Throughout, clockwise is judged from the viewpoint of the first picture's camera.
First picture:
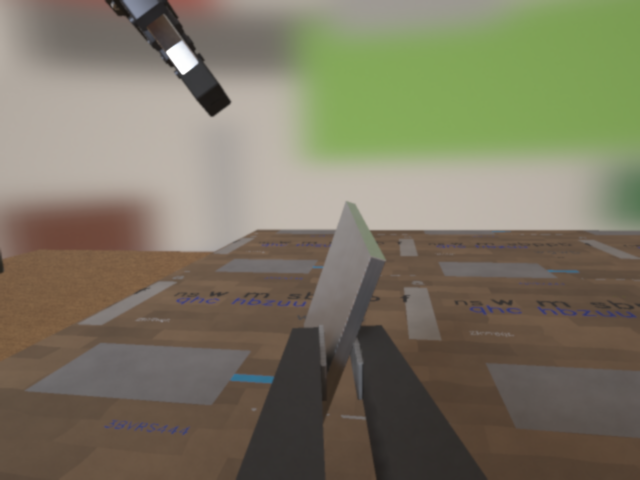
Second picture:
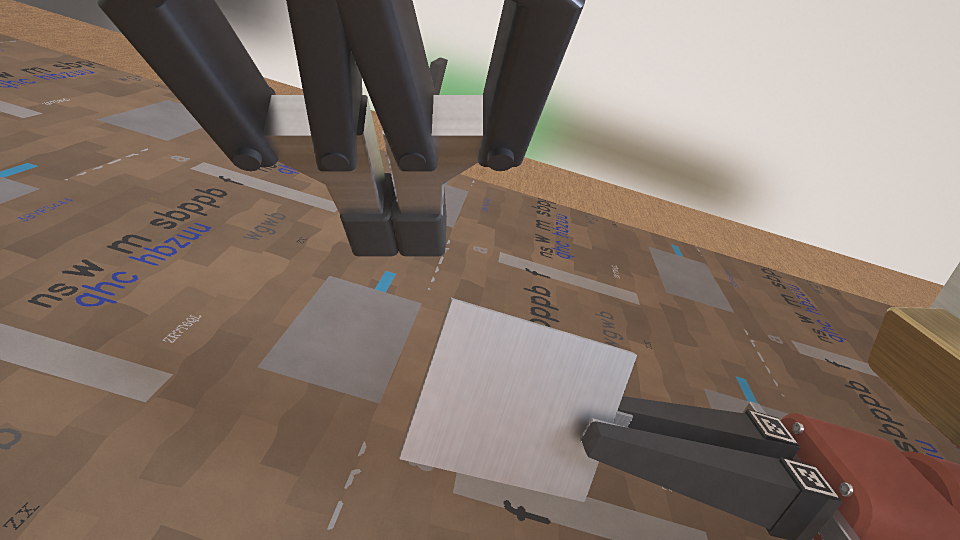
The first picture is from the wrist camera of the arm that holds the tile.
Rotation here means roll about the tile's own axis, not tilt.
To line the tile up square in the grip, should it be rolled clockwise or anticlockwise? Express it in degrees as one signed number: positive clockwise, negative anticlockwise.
-19
